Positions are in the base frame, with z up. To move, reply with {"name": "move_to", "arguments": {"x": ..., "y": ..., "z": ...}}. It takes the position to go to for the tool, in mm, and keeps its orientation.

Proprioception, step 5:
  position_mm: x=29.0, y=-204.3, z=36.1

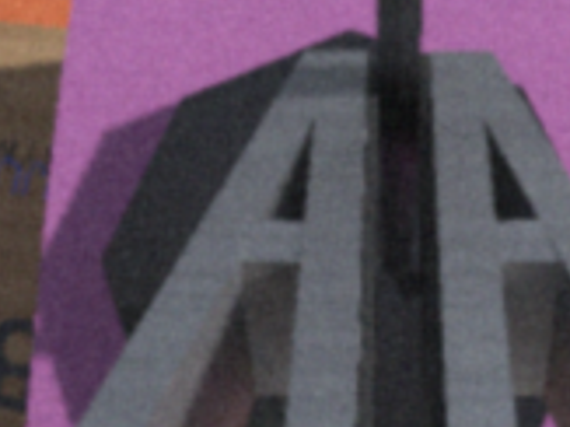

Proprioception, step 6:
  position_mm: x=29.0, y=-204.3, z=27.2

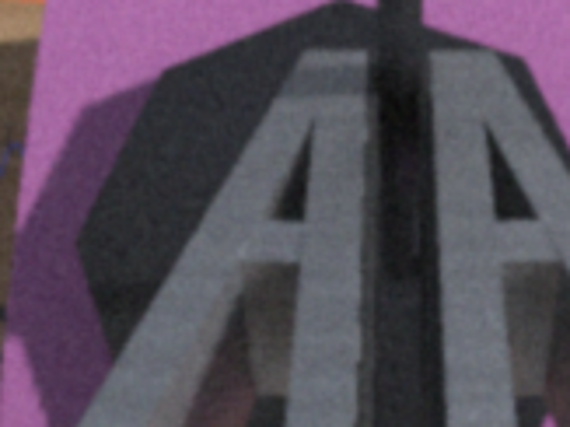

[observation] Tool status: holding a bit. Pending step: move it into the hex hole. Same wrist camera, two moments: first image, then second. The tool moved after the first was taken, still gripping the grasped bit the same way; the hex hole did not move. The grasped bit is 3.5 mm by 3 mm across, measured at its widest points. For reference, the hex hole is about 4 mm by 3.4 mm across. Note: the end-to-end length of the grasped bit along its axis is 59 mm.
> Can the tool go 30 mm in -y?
{"name": "move_to", "arguments": {"x": 29.0, "y": -234.3, "z": 27.2}}
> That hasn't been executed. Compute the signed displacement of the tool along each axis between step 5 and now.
x=0.0, y=0.0, z=-8.9
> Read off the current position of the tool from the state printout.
x=29.0, y=-204.3, z=27.2
